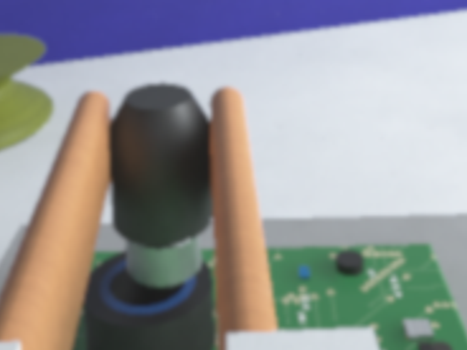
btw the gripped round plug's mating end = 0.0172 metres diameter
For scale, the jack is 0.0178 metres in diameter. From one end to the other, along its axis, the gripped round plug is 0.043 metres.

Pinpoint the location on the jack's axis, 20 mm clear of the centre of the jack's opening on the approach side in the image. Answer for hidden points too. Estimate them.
(142, 202)
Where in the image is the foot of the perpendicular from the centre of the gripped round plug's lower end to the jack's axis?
(146, 271)
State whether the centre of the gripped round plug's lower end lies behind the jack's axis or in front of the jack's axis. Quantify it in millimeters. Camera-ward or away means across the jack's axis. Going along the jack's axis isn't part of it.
in front, 1.3 mm
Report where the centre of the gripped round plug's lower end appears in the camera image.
(164, 272)
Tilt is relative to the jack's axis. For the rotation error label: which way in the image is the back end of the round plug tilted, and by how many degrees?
Right, 2°
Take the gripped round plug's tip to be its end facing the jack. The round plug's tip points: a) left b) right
a
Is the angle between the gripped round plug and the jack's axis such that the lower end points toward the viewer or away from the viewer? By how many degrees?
away, 1°
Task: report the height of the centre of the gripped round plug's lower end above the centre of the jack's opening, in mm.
2.8 mm
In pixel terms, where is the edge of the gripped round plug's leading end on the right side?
(190, 269)
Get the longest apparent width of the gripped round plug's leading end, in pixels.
52 px
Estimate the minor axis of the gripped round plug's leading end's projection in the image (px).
32 px
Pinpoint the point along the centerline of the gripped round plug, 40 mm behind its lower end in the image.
(158, 109)
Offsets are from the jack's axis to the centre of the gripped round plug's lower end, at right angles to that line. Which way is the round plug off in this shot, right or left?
It's off to the right.
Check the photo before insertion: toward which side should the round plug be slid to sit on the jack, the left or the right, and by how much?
The left, 4.1 mm
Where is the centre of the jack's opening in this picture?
(147, 282)
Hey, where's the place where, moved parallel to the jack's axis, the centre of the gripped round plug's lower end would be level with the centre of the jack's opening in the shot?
(165, 283)
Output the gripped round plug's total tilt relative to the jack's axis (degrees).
2°
